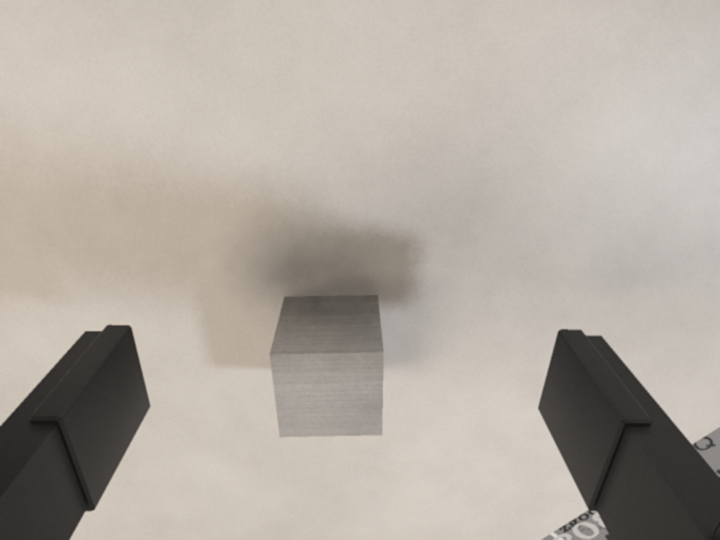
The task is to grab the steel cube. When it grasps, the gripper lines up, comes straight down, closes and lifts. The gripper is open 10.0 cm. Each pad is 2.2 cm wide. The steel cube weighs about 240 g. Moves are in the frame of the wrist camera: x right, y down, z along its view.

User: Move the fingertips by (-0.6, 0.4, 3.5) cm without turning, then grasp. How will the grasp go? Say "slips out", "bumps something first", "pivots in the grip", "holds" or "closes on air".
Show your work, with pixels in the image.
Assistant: Open fingertips: (174, 356) and (483, 359)
Their height above the table: 1.4 cm
Way in: clear.
The fingers overlap it by 1.7 cm from their tips.
Width at the pads: 3.1 cm
Once gripped, the pads press on it head-on.
Weight: about 240 g
Center of mass: (331, 362), 0.1 cm horizontally from the middle of where it's gripped
The pads can hold that.
Answer: holds
